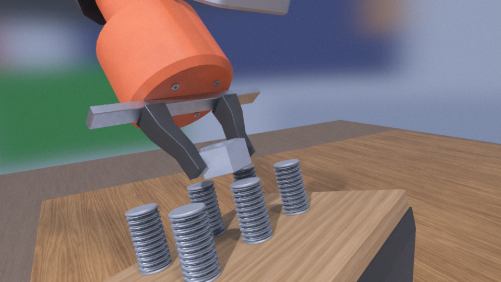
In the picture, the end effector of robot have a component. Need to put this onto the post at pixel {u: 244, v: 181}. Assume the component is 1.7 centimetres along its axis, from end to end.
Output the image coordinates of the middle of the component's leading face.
[225, 169]
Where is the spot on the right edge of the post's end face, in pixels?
[258, 177]
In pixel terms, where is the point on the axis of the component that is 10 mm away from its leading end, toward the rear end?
[220, 155]
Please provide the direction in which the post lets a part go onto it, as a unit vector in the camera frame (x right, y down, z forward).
[0.23, 0.97, 0.07]
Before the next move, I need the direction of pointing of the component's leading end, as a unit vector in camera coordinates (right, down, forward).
[0.28, 0.95, 0.11]
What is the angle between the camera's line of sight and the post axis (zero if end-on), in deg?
79°
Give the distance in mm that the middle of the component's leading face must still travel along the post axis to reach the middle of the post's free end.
8 mm
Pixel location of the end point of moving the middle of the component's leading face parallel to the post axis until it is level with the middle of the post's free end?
[227, 181]
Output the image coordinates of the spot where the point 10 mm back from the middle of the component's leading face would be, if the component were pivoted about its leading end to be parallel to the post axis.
[221, 155]
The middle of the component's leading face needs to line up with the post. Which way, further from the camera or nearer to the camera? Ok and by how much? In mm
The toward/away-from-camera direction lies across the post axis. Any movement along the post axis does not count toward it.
Can't tell exactly from this view: probably between 23 mm nearer and 9 mm nearer. I'd look again from closer, or from another side.
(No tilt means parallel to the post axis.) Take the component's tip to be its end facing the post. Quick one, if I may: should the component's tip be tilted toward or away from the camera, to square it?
Toward
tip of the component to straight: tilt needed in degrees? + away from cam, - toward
-2°
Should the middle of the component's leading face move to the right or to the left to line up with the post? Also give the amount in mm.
Right, 11 mm
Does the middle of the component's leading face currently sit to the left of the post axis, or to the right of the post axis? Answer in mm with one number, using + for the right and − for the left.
-11
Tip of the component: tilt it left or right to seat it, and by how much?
Left by 3°
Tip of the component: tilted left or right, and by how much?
Right by 3°
